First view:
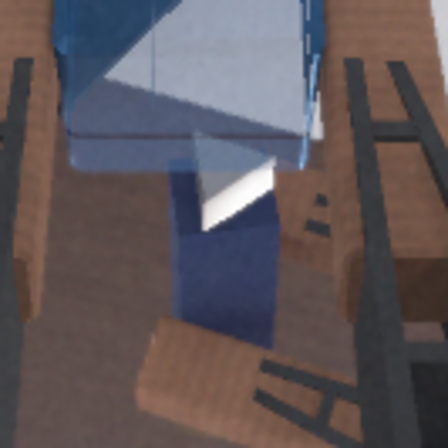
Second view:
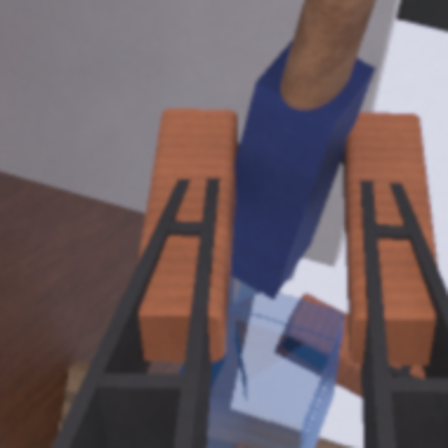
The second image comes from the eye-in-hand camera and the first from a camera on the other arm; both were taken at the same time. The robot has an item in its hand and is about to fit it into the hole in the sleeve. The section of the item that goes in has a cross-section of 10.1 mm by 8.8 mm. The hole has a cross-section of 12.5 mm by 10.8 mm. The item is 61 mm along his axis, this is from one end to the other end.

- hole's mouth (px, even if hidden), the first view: (188, 73)
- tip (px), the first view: (223, 161)
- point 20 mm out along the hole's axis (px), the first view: (188, 160)
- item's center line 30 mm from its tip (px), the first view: (221, 300)
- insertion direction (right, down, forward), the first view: [0.00, -0.54, -0.84]
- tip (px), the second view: (253, 277)
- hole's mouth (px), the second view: (262, 347)
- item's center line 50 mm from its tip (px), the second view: (332, 25)
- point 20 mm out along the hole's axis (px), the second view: (266, 267)
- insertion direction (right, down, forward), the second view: [-0.06, 0.74, 0.67]
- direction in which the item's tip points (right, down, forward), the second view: [-0.21, 0.68, 0.70]
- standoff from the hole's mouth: 22 mm
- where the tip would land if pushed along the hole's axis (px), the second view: (250, 364)
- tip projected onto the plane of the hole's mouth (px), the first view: (227, 68)
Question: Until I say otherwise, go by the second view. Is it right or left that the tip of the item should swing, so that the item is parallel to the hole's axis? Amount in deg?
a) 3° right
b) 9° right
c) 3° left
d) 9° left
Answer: b
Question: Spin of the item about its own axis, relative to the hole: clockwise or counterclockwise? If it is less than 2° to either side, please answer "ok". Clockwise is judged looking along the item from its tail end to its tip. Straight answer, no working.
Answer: clockwise
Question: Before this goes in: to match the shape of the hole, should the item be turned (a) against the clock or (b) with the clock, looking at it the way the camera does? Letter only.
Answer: a
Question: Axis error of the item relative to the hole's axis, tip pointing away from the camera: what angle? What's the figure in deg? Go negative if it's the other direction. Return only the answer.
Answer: +4
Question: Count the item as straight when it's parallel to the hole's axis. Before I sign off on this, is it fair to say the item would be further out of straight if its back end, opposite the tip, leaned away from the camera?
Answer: No
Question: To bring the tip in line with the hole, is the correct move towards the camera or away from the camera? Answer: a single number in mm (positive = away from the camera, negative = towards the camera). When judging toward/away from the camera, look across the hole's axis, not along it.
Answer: +3
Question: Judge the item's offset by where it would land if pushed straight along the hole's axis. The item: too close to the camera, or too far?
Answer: Too close
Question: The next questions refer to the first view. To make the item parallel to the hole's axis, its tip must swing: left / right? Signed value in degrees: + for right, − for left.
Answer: +1
